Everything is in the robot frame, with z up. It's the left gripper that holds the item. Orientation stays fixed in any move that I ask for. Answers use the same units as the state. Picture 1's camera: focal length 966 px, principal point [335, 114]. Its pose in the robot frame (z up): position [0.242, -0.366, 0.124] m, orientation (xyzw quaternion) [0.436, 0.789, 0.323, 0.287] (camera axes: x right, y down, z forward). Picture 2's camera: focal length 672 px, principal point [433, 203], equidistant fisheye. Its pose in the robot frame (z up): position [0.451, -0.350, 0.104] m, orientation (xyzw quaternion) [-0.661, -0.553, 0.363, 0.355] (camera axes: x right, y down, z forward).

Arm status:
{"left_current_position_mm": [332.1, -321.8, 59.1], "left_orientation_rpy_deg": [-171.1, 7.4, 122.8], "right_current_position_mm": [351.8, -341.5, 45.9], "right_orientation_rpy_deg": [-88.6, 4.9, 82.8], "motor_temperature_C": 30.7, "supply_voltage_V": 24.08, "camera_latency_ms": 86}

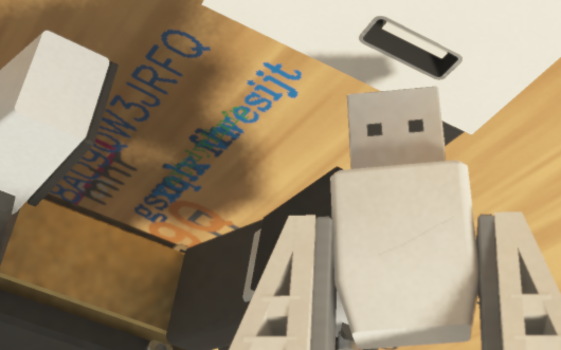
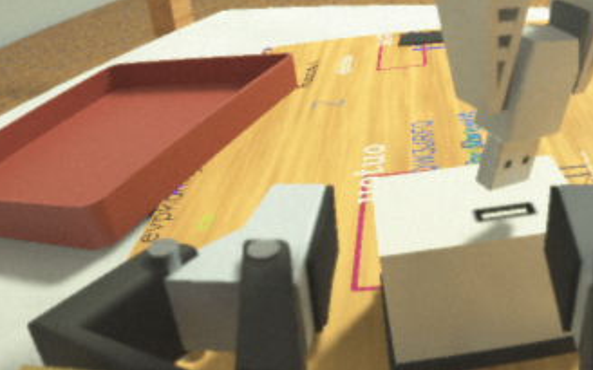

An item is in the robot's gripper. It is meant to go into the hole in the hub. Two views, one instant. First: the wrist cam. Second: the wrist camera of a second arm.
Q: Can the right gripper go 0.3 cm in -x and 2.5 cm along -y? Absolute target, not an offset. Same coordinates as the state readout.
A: [348.8, -366.5, 45.9]
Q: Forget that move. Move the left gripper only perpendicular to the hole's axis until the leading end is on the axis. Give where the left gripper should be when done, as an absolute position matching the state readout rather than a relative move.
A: [330.6, -321.2, 59.1]
